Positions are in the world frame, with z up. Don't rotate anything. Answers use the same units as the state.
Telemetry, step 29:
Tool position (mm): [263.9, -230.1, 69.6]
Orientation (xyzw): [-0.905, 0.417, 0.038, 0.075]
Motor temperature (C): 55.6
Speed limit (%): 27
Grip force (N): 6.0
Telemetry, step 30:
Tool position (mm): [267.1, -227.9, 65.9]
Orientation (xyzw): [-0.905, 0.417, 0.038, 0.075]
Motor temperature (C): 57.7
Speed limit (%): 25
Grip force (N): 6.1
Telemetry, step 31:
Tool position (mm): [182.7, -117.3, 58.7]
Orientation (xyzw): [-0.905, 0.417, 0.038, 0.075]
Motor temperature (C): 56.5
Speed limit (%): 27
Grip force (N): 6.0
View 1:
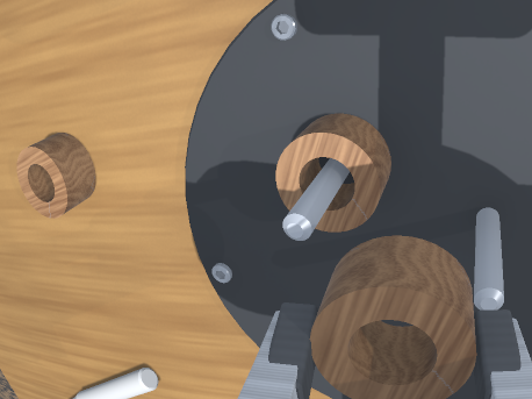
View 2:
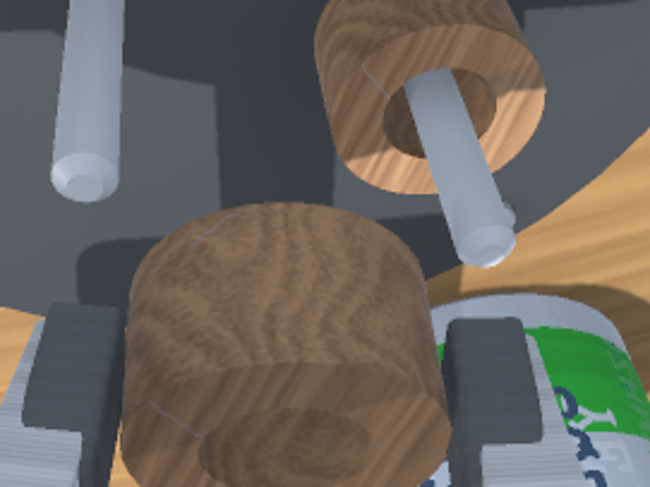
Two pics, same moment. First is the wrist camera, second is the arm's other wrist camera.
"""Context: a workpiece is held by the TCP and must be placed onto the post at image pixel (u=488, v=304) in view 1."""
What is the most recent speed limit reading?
27%
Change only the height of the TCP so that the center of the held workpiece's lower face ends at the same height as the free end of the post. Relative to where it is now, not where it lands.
[0.0, 0.0, -8.7]
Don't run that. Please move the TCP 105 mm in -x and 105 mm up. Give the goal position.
[77.7, -117.3, 163.7]
